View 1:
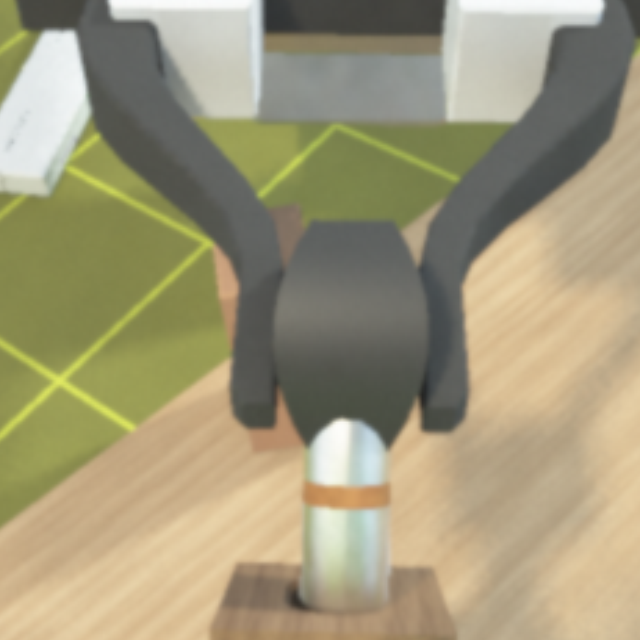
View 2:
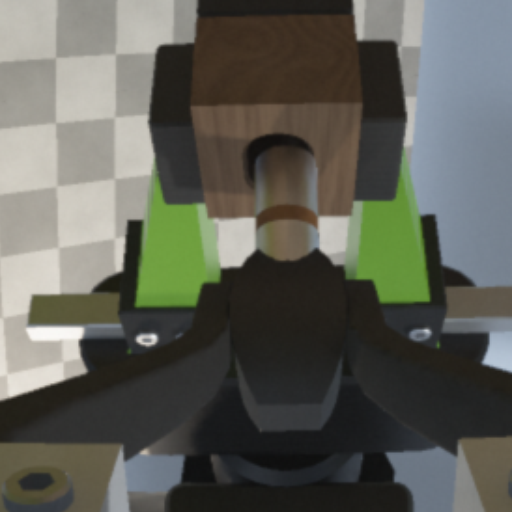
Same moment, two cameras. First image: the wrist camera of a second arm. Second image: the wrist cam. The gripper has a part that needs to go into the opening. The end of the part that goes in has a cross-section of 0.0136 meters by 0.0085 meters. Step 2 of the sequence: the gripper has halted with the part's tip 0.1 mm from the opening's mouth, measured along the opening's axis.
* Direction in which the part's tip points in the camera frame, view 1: [-0.02, 1.00, 0.08]
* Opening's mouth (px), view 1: [333, 594]
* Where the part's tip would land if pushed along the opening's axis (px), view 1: [344, 598]
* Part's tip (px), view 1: [344, 596]
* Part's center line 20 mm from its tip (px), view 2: [288, 297]
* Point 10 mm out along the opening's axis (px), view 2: [279, 225]

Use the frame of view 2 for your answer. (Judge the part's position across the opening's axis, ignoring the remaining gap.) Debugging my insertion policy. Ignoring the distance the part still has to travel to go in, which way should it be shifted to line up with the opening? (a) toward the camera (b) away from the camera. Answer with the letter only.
a

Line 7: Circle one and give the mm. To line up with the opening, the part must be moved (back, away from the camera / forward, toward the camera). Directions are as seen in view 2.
Forward, toward the camera, 1 mm
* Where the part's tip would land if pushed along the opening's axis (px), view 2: [285, 171]
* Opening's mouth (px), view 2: [278, 165]
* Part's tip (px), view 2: [285, 172]
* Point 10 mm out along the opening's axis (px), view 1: [335, 496]

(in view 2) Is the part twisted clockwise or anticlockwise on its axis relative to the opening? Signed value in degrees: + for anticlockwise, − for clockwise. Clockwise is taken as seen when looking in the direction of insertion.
0

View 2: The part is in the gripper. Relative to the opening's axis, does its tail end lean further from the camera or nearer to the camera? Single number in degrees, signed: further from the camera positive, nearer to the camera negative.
0

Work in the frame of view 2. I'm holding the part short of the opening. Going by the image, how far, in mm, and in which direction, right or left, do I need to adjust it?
1 mm, left
